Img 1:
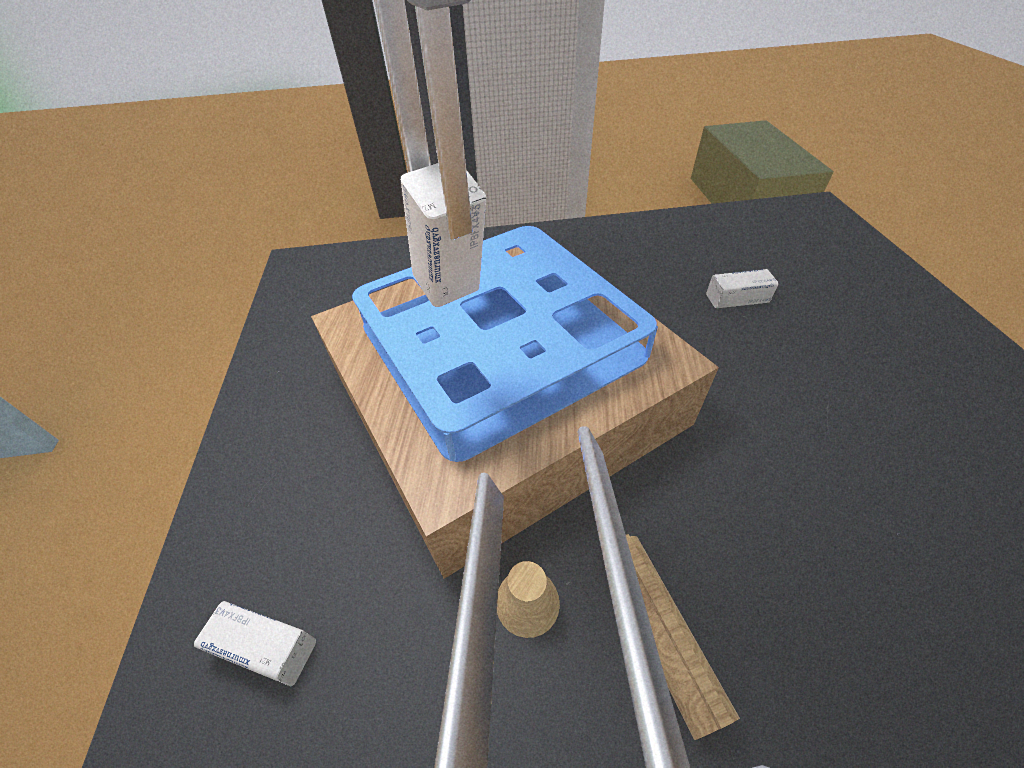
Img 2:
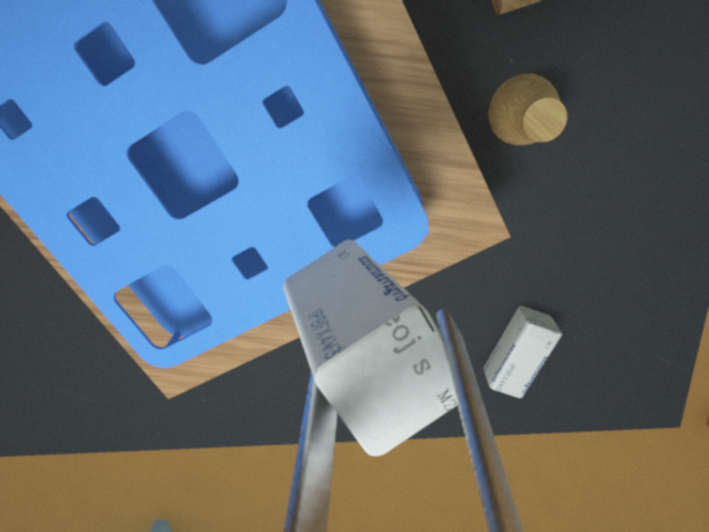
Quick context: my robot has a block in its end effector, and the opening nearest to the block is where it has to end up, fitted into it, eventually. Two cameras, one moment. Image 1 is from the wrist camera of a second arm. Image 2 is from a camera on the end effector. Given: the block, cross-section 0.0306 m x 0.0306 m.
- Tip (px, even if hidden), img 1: [446, 280]
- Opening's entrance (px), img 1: [463, 381]
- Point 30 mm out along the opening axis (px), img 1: [458, 352]
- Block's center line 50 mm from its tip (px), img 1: [444, 215]
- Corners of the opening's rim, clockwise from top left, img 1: [434, 377], [472, 360], [493, 386], [454, 405]
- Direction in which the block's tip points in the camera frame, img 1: [-0.10, 0.44, 0.89]
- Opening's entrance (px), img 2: [345, 213]
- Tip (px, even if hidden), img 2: [337, 292]
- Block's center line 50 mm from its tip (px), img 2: [376, 353]
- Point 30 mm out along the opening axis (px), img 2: [342, 233]
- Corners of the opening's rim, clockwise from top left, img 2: [303, 201], [357, 172], [386, 224], [334, 250]
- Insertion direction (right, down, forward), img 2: [0.03, -0.42, 0.91]
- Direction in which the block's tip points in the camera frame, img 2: [-0.24, -0.29, 0.93]
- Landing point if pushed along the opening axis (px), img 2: [347, 213]
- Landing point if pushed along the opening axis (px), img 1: [463, 382]

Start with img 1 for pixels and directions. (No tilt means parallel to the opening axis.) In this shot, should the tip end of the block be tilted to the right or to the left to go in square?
It should be tilted to the right.

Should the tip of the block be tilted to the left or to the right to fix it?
The tip should be tilted to the right.

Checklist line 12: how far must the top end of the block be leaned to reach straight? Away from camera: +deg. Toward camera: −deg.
16.4°

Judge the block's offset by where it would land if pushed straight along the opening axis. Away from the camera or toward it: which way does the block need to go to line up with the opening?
away

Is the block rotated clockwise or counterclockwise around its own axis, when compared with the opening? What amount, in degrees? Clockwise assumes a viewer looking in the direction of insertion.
Counterclockwise, 0.5 degrees

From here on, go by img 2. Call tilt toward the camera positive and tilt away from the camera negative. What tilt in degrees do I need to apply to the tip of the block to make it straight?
+9.6°

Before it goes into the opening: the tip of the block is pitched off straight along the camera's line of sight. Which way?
Away from the lens
